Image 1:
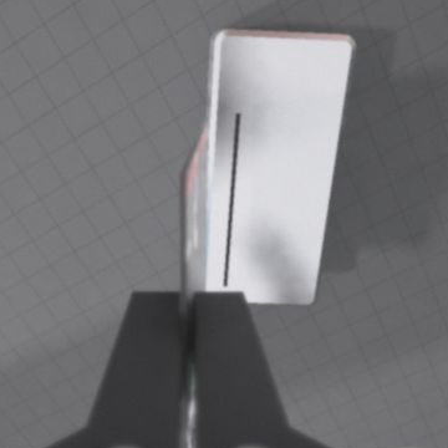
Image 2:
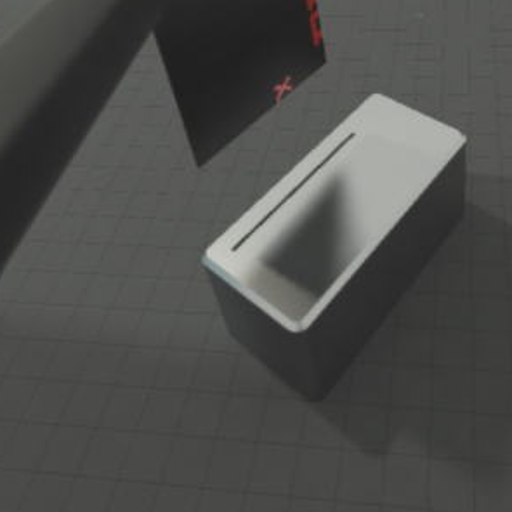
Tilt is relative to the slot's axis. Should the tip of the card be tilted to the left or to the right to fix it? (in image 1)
The tip should be tilted to the left.
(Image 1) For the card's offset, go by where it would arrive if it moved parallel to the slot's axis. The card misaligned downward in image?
No
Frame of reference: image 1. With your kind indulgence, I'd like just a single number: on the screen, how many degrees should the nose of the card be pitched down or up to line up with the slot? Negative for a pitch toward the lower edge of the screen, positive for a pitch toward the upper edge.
+2°
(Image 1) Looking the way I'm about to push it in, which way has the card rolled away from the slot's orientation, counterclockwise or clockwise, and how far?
Counterclockwise, 2°.
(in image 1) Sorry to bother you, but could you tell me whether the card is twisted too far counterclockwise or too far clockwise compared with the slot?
Counterclockwise
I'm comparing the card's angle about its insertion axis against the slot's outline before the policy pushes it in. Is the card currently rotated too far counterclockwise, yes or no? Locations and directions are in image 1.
Yes.
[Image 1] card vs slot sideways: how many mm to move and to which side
8.8 mm, right
